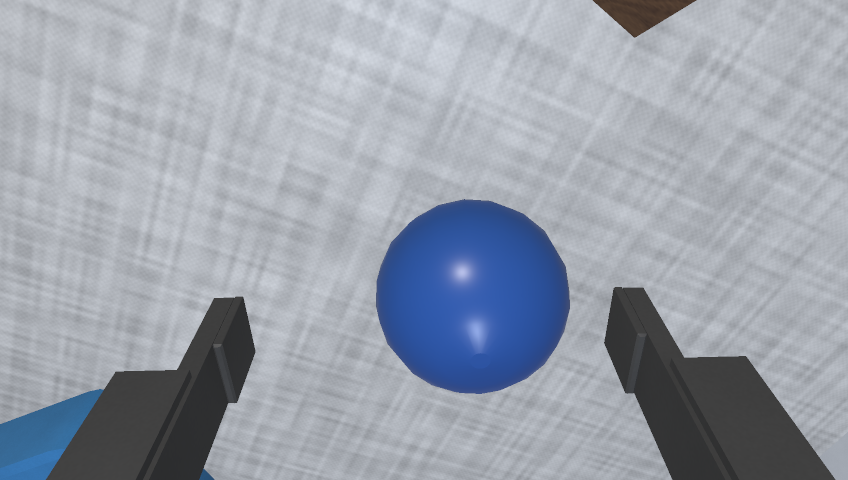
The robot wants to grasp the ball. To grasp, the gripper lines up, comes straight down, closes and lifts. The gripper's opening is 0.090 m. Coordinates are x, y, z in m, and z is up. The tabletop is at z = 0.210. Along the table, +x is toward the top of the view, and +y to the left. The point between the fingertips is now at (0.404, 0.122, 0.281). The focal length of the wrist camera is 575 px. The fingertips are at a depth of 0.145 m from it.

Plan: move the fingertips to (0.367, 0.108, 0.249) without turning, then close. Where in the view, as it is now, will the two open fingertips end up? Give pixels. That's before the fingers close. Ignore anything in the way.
(334, 350) and (604, 344)

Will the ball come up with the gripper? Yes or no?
Yes

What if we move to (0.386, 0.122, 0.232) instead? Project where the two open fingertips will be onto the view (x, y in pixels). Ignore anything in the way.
(294, 274) and (558, 268)

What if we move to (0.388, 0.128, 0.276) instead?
(242, 358) and (573, 350)

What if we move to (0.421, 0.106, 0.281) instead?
(305, 264) and (687, 254)

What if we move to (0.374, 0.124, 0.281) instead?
(260, 409) and (584, 401)

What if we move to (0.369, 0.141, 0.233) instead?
(246, 315) and (500, 309)

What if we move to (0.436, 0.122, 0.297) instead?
(206, 247) and (656, 235)

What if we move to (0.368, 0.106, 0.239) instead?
(344, 327) and (604, 321)
